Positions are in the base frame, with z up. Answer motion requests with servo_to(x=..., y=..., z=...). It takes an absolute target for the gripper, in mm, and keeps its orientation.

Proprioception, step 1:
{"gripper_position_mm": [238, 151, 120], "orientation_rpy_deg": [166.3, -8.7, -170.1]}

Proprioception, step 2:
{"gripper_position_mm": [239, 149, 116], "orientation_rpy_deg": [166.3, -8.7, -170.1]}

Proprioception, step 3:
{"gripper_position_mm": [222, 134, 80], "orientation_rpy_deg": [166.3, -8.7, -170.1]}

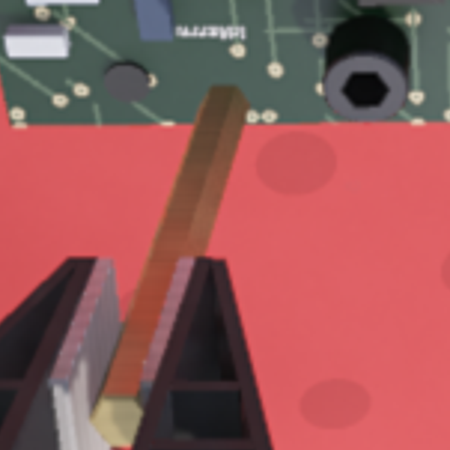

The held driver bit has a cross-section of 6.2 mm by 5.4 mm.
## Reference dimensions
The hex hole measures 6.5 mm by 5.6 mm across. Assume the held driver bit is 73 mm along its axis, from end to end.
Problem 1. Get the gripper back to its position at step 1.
servo_to(x=238, y=151, z=120)

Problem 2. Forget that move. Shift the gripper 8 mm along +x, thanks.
servo_to(x=230, y=134, z=80)
